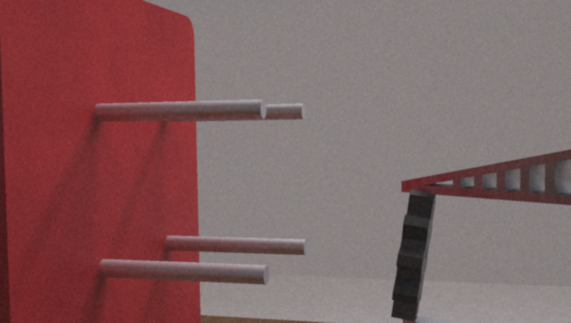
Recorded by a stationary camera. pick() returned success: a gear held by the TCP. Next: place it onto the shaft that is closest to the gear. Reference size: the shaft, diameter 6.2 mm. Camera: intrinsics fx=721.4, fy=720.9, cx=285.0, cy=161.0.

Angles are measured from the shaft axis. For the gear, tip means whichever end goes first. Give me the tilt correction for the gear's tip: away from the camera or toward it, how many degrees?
Away from the camera, 2°
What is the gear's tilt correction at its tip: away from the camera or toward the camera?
The tip needs 2° away from the camera.
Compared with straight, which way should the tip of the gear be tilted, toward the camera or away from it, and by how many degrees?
Away from the camera, 2°
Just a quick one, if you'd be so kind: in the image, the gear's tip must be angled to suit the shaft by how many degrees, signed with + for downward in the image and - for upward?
+8°
